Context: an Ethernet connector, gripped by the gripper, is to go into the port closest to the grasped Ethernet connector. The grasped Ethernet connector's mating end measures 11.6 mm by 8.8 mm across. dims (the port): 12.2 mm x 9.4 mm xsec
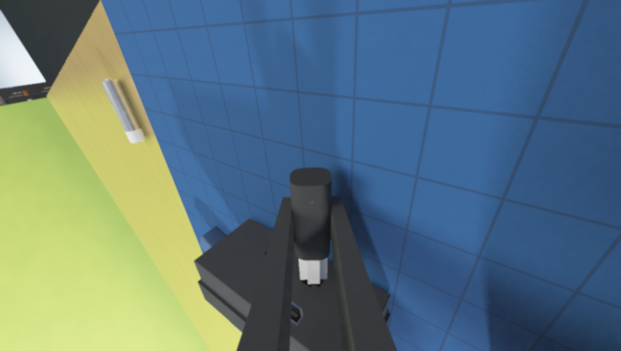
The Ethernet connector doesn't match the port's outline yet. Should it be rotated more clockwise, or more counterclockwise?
It should be rotated more clockwise.
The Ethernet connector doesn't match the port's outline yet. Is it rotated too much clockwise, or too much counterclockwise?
It's rotated too much counterclockwise.
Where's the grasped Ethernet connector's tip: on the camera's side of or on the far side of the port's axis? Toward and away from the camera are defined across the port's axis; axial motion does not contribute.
Camera's side
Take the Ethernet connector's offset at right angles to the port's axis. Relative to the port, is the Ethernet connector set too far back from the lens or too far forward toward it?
Too far forward toward the lens, 3.2 mm.
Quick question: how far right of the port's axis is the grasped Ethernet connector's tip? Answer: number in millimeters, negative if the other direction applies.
0.4
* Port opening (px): (312, 275)
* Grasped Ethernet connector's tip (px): (313, 273)
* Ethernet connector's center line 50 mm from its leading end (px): (310, 179)
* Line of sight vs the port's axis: 36°
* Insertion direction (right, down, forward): [0.03, 0.84, 0.54]
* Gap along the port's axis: 5.9 mm
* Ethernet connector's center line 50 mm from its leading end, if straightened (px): (310, 179)
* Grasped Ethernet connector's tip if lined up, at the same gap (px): (312, 266)
